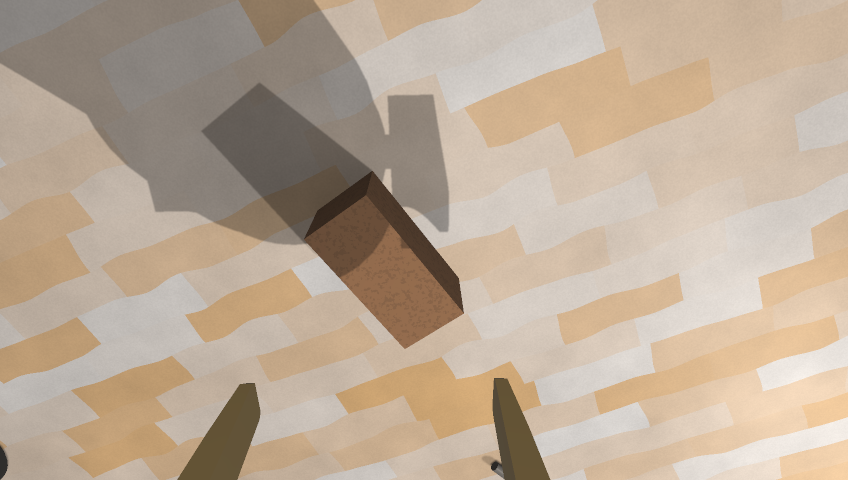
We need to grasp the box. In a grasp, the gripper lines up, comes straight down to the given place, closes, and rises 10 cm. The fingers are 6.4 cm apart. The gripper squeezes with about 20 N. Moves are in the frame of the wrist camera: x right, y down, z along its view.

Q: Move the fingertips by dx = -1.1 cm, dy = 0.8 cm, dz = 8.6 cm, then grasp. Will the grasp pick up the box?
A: No
